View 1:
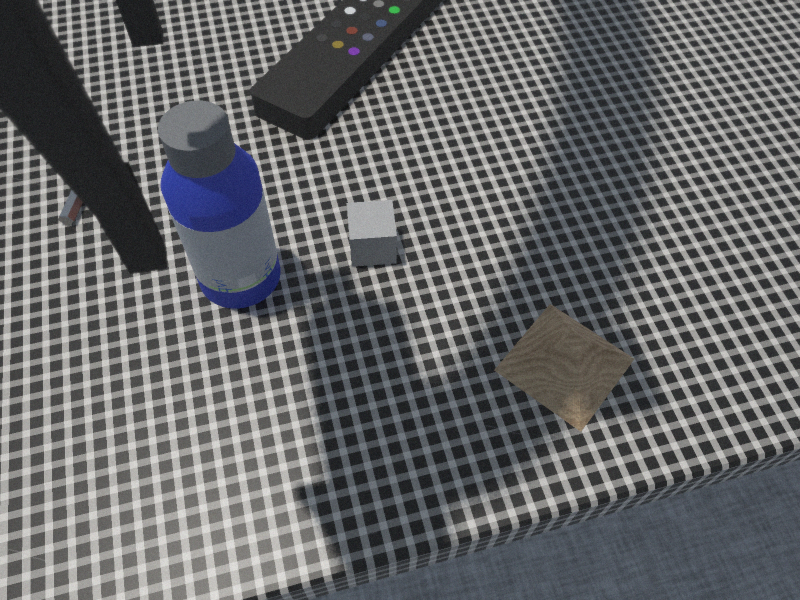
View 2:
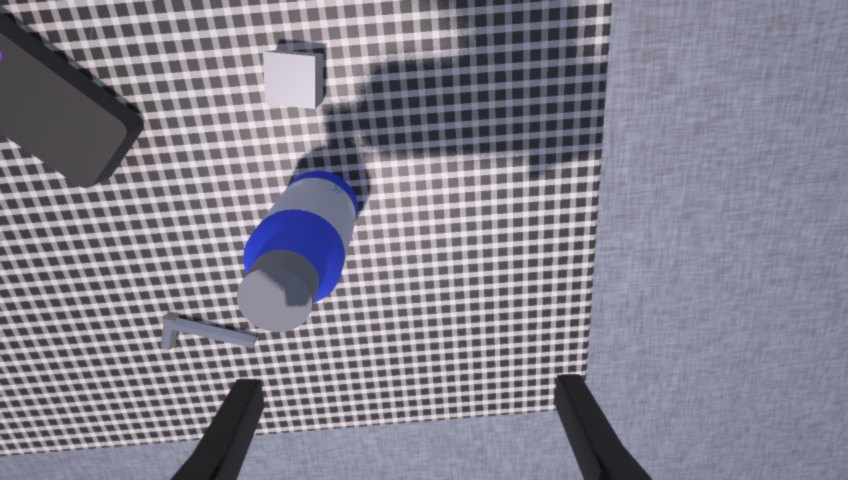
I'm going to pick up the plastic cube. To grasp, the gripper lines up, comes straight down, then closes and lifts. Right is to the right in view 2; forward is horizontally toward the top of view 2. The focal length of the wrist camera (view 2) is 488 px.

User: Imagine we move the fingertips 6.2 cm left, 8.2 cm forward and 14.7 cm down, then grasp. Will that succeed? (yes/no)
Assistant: yes

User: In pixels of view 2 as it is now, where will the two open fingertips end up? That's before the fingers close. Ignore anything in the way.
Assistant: (197, 66) and (372, 67)

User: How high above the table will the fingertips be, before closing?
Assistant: 0.4 cm

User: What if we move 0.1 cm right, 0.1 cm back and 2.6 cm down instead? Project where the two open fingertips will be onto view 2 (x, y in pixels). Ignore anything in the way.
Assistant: (286, 343) and (536, 340)

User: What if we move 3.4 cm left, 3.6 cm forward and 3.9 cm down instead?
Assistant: (179, 231) and (436, 229)
